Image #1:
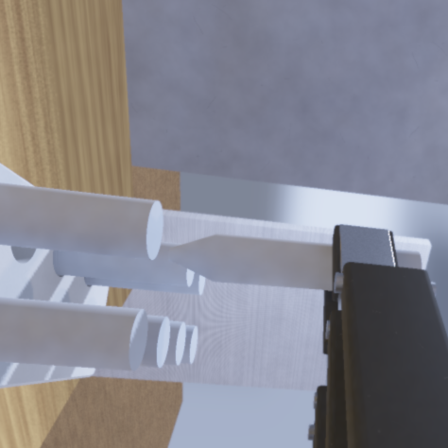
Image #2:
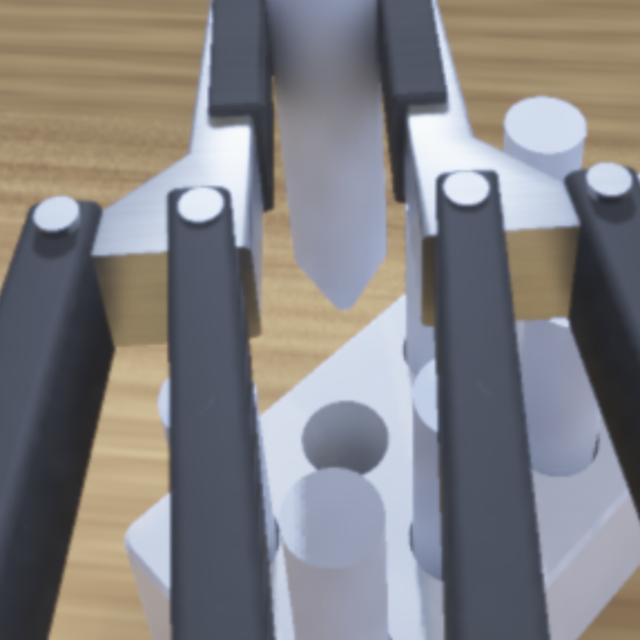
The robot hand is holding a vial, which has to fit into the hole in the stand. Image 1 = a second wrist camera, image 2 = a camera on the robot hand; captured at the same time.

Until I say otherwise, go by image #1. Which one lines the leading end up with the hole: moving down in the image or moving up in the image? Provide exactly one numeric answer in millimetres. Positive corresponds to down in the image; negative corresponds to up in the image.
-1.0
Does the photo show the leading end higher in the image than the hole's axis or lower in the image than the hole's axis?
Lower
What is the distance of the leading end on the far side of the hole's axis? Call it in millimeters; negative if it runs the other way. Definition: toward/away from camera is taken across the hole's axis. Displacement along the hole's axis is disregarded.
+0.6
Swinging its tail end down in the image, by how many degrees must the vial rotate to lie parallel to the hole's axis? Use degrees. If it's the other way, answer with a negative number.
+1
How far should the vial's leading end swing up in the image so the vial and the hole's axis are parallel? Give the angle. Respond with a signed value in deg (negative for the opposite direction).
+1
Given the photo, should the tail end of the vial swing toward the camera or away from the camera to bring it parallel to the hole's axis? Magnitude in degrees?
0°
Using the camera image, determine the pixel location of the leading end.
(170, 253)
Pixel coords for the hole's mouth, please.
(25, 235)
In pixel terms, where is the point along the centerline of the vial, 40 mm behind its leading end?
(301, 264)
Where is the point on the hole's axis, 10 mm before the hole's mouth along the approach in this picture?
(62, 239)
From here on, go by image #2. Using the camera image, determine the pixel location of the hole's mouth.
(345, 438)
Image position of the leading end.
(343, 301)
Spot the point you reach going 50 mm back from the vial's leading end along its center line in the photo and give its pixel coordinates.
(326, 70)
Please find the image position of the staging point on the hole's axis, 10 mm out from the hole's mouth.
(343, 407)
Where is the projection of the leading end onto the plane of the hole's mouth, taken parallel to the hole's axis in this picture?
(351, 439)
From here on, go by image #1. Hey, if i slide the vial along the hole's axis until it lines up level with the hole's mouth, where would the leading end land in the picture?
(26, 239)
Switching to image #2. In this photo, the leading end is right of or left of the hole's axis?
Right
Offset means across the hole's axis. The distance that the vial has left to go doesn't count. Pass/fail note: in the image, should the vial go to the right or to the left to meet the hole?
To the left
